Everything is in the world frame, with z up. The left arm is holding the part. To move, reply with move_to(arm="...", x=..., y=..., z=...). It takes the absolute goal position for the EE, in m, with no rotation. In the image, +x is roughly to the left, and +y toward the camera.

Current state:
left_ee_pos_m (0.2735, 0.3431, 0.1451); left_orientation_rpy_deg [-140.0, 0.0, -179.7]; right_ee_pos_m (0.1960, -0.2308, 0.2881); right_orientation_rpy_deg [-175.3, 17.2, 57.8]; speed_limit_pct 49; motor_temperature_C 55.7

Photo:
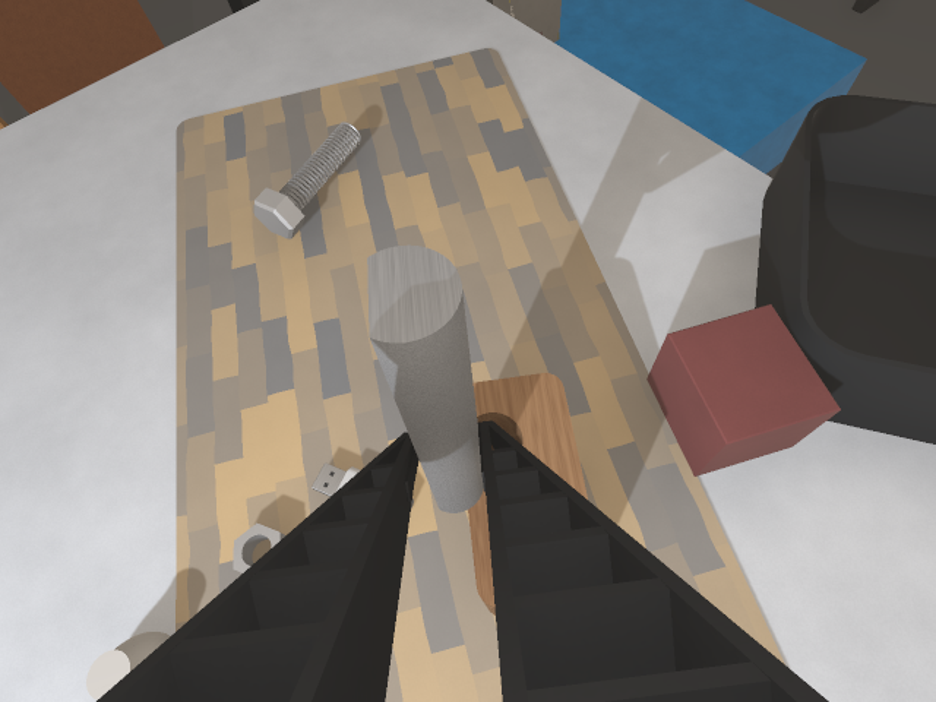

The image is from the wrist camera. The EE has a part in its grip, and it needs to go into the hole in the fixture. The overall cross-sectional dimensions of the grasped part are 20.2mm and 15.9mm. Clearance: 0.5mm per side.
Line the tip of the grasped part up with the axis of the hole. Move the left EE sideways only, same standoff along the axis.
move_to(arm="left", x=0.2588, y=0.3290, z=0.1451)
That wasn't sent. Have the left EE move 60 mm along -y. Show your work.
Now at (0.2735, 0.3431, 0.1451)
Move by (0.0000, -0.0600, 0.0000)
x: 0.2735 + 0.0000 = 0.2735
y: 0.3431 - 0.0600 = 0.2831
z: 0.1451 + 0.0000 = 0.1451
Answer: move_to(arm="left", x=0.2735, y=0.2831, z=0.1451)
